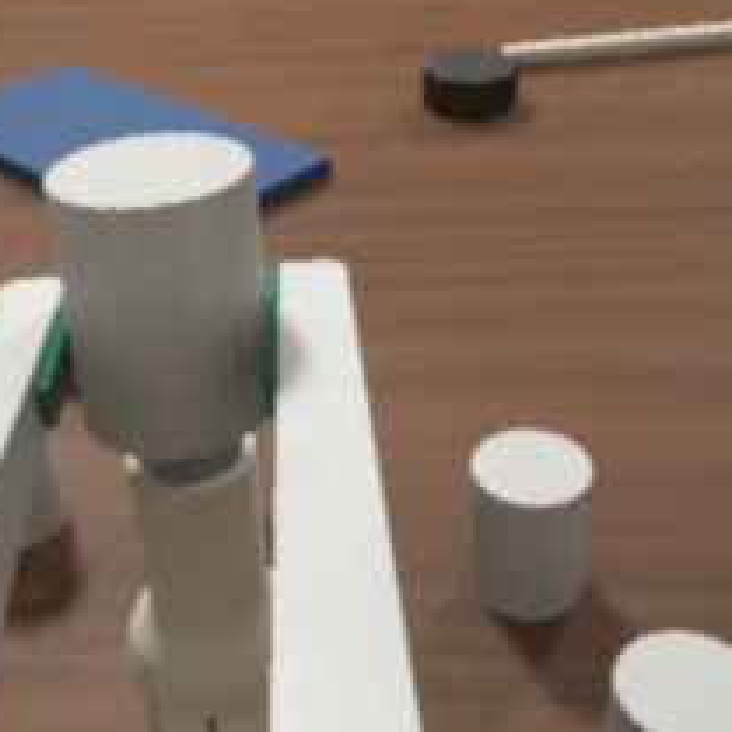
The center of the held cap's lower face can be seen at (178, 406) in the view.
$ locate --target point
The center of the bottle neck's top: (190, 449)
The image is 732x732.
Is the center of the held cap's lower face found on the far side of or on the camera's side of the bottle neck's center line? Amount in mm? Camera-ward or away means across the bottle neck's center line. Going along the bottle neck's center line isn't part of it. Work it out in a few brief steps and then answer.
Lower end at (178, 406), bottle neck at (190, 449)
Gap along the axis ≈ 7.2 mm
Pushed straight on, it lands at (186, 461)
Its miss has a component of 11.4 px towards the camera
Scale that way ≈ 6.02 px/mm
Offset = 11.4 / 6.02 = 1.9 mm
So: 1.9 mm to the camera's side

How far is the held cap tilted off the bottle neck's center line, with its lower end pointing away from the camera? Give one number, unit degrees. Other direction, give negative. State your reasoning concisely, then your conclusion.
Lower end at (178, 406)
20 mm back along its center line: (155, 223)
If it were straight, that would be at (152, 232)
The difference has a component of 9.5 px away from the camera
At about 5.07 px/mm, that's 9.5 / 5.07 = 1.9 mm
Its rear end leans asin(1.9 / 20) = 5° that way, so its lower end points towards the camera
So: -5

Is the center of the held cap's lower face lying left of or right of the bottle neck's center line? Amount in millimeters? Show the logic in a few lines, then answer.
Lower end at (178, 406), bottle neck at (190, 449)
Gap along the axis ≈ 7.2 mm
Pushed straight on, it lands at (186, 461)
Its miss has a component of 5.4 px left
Scale that way ≈ 9.55 px/mm
Offset = 5.4 / 9.55 = 0.6 mm
So: 0.6 mm left

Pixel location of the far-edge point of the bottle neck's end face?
(184, 410)

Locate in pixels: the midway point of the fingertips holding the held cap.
(175, 285)

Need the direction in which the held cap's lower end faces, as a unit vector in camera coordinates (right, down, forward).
[0.09, 0.89, 0.46]
